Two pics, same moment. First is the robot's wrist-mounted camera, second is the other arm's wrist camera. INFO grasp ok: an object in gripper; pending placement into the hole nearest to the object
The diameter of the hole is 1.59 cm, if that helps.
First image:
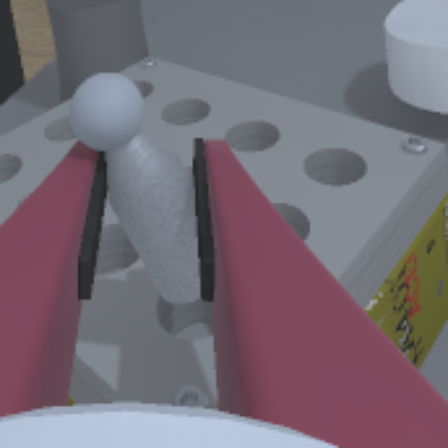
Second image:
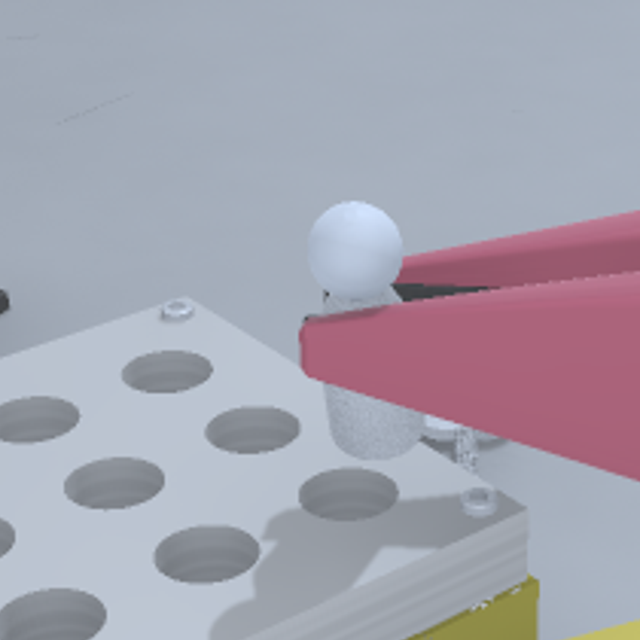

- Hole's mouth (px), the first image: (196, 304)
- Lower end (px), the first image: (195, 270)
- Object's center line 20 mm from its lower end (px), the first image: (146, 182)
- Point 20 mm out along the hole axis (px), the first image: (182, 213)
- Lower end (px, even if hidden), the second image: (377, 426)
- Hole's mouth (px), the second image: (348, 493)
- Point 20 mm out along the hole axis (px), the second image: (341, 380)
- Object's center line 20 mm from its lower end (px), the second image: (365, 333)
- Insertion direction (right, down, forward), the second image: [-0.01, 0.78, 0.63]
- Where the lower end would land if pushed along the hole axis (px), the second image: (380, 491)
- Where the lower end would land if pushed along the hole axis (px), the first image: (203, 325)
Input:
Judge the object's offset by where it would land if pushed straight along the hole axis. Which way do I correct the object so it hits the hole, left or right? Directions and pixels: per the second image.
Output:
left
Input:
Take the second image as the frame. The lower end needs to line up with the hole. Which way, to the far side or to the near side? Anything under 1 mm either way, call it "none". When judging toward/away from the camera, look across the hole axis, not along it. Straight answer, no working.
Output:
none
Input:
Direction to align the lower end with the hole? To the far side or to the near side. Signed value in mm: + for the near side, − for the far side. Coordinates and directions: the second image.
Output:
0
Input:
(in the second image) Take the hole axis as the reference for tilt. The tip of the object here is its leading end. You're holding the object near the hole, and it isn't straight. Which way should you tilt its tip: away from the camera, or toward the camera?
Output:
toward
